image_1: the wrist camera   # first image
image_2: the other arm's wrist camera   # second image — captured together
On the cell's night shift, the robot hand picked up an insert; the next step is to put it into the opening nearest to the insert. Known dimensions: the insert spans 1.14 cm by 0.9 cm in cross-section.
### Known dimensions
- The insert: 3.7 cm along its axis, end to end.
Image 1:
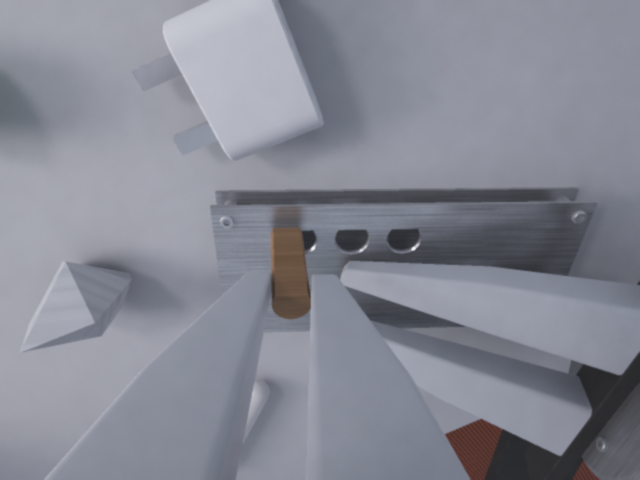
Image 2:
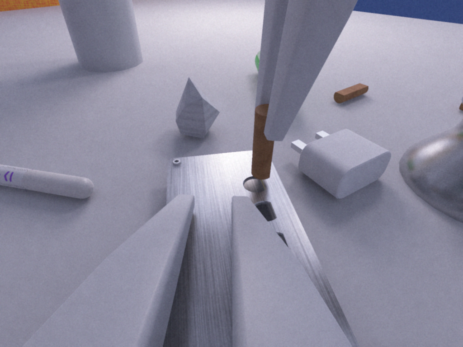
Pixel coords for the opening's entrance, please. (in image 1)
(299, 240)
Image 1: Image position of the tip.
(286, 235)
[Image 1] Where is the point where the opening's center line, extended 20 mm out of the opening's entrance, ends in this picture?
(300, 272)
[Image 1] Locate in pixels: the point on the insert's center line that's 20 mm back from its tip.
(289, 268)
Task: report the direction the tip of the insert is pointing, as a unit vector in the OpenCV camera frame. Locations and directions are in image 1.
[-0.11, -0.54, 0.84]
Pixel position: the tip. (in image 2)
(261, 172)
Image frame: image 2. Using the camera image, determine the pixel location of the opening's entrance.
(255, 183)
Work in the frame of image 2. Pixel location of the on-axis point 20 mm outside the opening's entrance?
(257, 152)
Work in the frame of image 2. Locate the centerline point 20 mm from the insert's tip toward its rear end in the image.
(264, 141)
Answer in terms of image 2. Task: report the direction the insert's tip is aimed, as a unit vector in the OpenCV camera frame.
[0.00, 0.75, 0.66]
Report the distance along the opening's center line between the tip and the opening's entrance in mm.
3.6 mm
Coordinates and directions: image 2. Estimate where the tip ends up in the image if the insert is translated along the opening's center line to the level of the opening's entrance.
(261, 177)
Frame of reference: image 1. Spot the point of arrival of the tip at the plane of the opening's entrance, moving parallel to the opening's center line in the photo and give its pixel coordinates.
(286, 230)
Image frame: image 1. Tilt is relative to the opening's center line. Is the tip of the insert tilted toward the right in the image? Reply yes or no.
no
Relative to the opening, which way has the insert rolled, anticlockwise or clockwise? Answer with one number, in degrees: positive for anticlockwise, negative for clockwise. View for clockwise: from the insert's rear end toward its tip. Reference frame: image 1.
-0.8
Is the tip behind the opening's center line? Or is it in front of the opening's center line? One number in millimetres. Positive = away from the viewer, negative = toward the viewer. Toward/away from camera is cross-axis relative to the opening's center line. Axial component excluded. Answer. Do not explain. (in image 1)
-4.3
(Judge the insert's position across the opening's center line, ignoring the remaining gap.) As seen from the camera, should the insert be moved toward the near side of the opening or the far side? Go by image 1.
far
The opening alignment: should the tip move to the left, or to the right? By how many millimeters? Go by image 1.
4.7 mm right
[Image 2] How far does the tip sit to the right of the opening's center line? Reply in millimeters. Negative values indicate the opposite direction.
2.8
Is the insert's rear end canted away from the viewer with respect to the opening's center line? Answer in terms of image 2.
no
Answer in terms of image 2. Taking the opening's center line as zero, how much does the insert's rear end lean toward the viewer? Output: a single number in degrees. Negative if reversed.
2.7
